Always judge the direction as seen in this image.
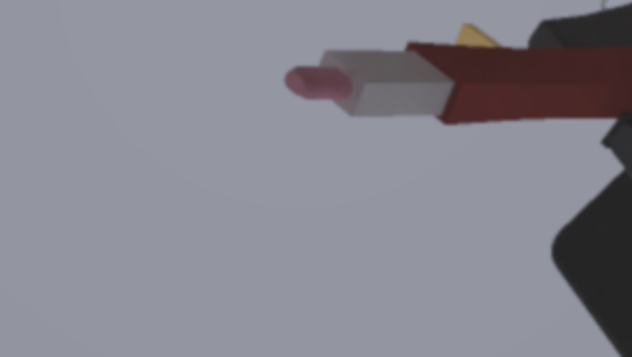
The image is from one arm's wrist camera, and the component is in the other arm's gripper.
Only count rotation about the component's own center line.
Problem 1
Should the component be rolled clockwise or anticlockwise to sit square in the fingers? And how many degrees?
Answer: Clockwise, 12°
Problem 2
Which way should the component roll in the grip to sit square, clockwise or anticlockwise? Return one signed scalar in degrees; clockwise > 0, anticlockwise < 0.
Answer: 12
